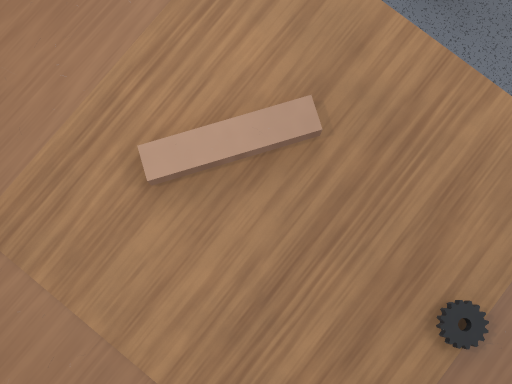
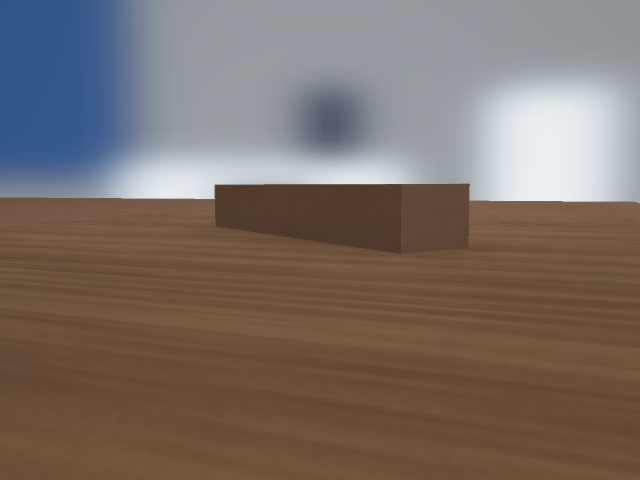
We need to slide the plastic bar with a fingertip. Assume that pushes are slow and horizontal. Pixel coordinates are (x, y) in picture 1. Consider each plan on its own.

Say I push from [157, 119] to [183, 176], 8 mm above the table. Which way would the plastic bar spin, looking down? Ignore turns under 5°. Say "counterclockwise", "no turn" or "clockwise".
counterclockwise

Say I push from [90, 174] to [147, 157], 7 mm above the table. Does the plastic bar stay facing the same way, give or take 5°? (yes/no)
yes

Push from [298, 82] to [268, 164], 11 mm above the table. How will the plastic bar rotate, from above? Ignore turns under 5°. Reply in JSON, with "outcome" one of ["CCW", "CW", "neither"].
{"outcome": "CW"}
